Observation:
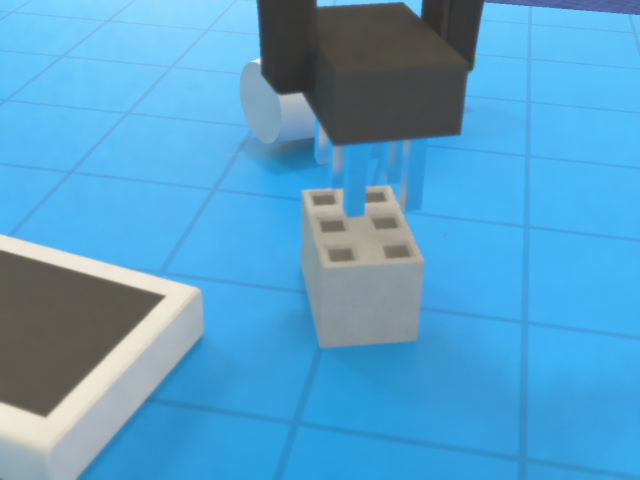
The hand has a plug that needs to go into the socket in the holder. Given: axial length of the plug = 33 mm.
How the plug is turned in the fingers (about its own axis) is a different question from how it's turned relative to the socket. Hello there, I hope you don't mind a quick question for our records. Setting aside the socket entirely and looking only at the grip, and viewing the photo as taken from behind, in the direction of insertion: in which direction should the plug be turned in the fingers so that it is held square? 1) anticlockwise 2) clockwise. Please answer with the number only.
1
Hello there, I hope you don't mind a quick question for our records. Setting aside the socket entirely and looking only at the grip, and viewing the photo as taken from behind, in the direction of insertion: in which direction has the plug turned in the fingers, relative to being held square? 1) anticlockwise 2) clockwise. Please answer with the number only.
2
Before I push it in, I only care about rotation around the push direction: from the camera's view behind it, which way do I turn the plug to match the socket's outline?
Clockwise
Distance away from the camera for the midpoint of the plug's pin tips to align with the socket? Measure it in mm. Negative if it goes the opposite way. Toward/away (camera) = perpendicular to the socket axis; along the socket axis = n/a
3.6
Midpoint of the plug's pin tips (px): [365, 182]
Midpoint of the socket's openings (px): [359, 222]
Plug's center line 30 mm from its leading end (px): [372, 47]
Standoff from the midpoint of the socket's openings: 12.2 mm
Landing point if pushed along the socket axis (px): [362, 230]
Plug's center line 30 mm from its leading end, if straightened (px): [372, 47]
